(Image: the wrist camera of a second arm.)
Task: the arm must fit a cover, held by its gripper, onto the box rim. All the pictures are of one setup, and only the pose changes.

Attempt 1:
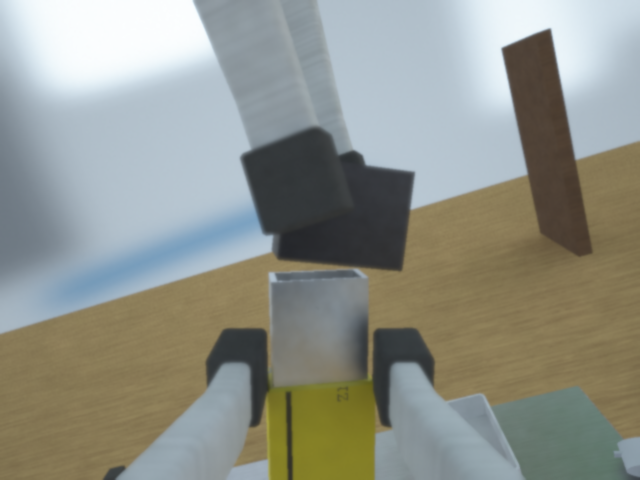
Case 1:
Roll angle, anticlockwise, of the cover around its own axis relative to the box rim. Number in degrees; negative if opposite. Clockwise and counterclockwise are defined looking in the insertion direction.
0.7

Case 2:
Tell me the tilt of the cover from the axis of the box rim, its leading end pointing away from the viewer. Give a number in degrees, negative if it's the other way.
-3.6

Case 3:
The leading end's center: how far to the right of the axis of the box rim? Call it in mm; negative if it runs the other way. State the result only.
3.8
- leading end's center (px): (333, 261)
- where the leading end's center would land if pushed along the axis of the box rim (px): (333, 279)

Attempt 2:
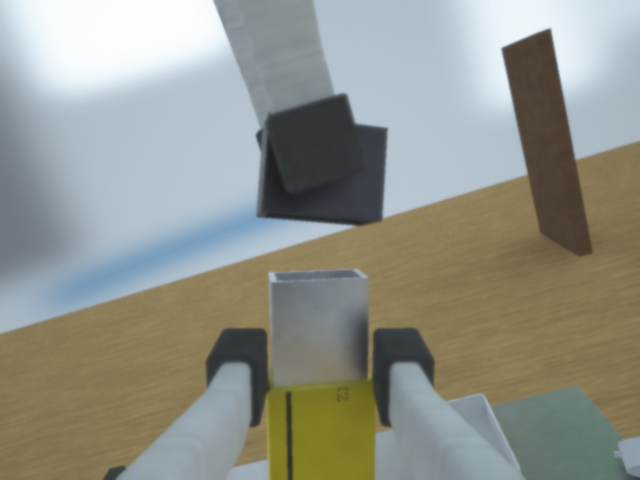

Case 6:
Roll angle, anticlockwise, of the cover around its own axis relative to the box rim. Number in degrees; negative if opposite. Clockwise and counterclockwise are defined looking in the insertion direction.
2.4

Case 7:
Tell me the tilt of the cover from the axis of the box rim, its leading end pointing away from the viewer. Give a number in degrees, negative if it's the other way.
-11.0

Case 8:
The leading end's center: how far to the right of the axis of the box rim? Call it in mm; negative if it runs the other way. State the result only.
0.0
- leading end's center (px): (316, 219)
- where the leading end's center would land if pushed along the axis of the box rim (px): (317, 275)

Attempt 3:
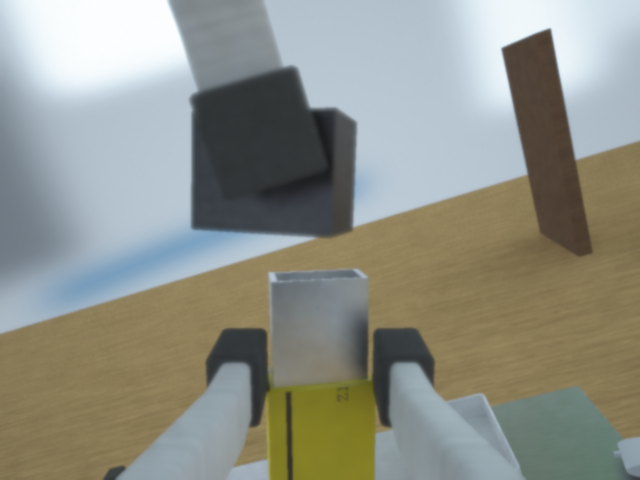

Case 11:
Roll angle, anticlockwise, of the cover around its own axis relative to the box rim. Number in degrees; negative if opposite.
-27.2

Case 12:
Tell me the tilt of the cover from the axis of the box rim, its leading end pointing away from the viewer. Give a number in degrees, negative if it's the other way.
-1.7

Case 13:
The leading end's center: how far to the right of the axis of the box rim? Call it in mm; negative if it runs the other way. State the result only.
-8.6
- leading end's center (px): (274, 230)
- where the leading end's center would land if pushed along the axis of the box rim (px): (276, 296)

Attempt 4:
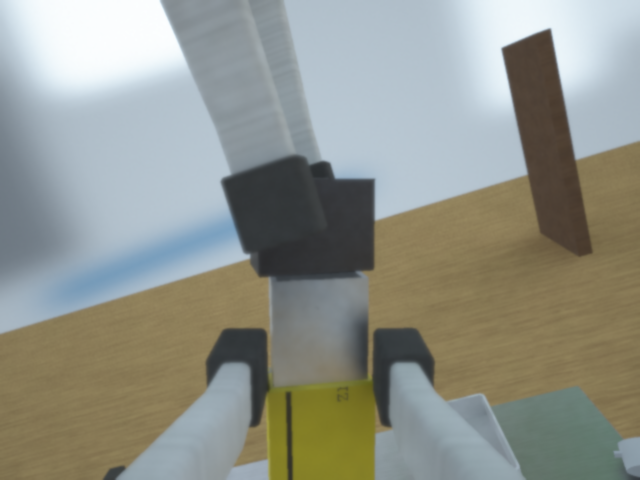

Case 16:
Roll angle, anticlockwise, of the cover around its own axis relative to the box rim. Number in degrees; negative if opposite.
6.1

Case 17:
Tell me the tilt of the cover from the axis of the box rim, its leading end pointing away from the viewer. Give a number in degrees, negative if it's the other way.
0.2

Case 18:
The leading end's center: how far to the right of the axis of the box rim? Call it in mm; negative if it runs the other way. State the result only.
-1.6
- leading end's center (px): (310, 268)
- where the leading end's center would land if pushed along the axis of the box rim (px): (310, 273)

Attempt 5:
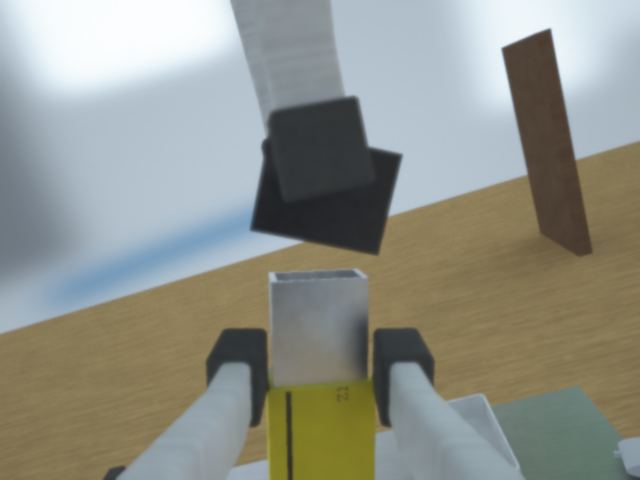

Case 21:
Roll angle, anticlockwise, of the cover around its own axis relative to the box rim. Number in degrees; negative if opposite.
-4.5

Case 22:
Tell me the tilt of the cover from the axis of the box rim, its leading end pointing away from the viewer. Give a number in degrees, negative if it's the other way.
2.6

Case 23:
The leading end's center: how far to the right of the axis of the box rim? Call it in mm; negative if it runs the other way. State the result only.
-0.9
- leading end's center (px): (312, 237)
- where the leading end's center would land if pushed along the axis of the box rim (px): (313, 281)

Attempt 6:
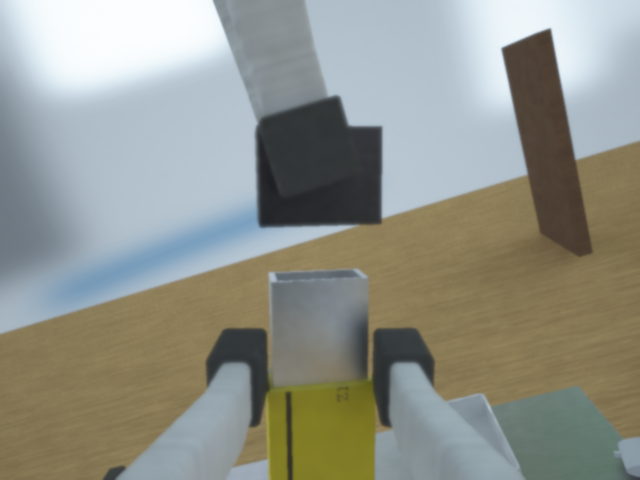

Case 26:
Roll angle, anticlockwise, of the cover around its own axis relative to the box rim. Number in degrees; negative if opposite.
0.0

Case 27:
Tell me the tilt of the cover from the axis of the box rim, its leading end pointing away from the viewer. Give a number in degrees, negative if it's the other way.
0.0

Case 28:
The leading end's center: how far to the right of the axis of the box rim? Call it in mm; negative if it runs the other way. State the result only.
0.0
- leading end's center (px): (316, 223)
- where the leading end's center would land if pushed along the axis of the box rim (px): (317, 275)

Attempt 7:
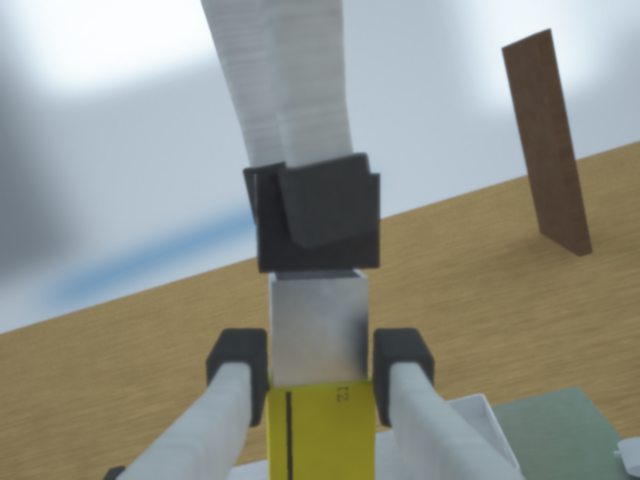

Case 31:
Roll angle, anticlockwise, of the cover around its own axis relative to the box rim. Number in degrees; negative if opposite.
0.0

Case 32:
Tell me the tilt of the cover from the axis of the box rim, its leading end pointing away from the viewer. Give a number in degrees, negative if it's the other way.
0.0

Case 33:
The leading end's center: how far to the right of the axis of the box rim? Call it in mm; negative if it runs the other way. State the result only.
-0.4
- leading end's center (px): (315, 265)
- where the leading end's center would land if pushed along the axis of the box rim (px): (315, 275)

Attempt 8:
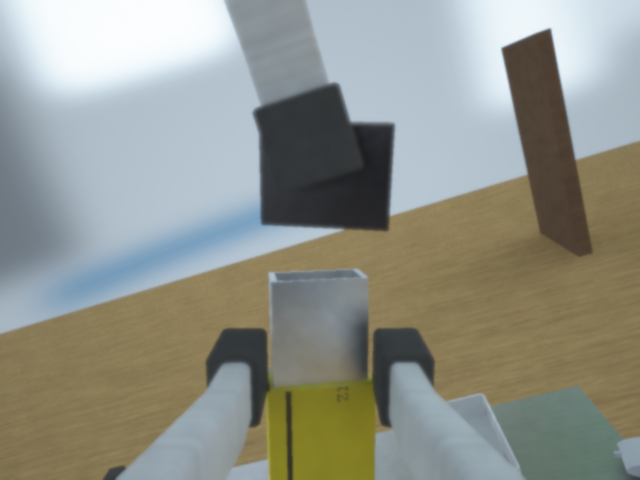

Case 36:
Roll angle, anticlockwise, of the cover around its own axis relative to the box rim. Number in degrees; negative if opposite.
-17.3

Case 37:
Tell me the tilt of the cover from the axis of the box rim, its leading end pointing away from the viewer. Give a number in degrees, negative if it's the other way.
8.5

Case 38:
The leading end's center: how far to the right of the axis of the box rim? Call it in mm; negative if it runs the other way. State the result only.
2.6
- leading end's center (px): (328, 220)
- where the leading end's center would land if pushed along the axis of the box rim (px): (328, 278)
